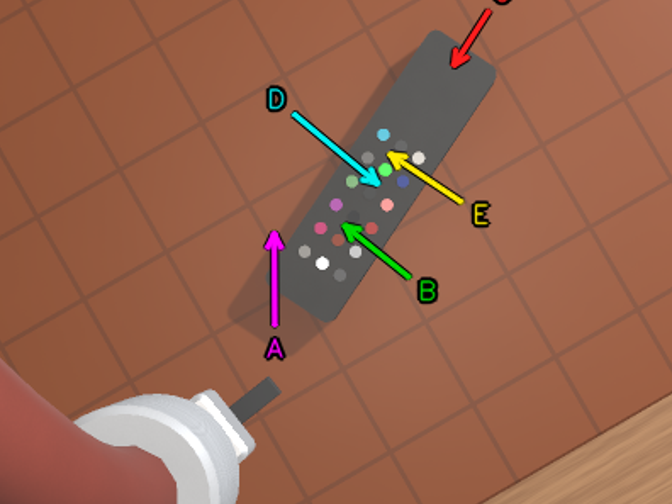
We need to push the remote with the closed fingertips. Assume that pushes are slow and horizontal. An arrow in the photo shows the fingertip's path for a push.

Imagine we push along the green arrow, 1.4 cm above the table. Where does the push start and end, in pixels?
From [408, 276] to [345, 225]

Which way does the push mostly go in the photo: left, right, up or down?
left

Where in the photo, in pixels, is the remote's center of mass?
[381, 177]

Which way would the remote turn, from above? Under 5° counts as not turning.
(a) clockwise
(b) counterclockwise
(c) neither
a
